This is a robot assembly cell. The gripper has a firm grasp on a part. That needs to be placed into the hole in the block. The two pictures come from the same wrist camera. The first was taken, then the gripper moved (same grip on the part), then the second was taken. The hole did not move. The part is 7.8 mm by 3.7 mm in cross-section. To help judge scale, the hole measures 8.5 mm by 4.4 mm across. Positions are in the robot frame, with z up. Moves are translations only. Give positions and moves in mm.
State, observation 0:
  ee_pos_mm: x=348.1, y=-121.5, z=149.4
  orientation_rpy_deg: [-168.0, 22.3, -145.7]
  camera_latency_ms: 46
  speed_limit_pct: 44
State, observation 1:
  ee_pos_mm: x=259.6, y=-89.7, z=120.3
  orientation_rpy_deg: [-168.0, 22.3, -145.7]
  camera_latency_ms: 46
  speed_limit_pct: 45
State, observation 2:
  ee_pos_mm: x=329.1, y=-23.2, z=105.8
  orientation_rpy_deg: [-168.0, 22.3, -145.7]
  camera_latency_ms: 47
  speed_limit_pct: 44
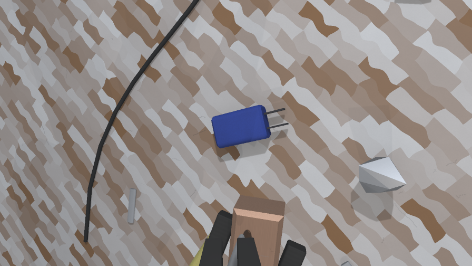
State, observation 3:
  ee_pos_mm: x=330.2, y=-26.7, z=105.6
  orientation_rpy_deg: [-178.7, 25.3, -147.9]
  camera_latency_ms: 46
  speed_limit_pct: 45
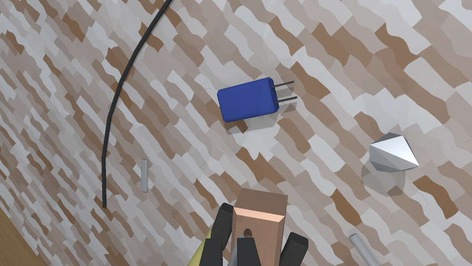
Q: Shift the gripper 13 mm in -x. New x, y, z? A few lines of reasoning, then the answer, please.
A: Now at x=330.2, y=-26.7, z=105.6
Move by x=-13.0, y=0.0, z=0.0
x: 330.2 - 13.0 = 317.2
y: -26.7 + 0.0 = -26.7
z: 105.6 + 0.0 = 105.6
=> x=317.2, y=-26.7, z=105.6
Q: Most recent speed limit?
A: 45%
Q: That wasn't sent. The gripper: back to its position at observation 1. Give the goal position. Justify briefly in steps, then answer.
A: Now at x=330.2, y=-26.7, z=105.6
Move by x=-70.6, y=-63.0, z=14.7
x: 330.2 - 70.6 = 259.6
y: -26.7 - 63.0 = -89.7
z: 105.6 + 14.7 = 120.3
=> x=259.6, y=-89.7, z=120.3
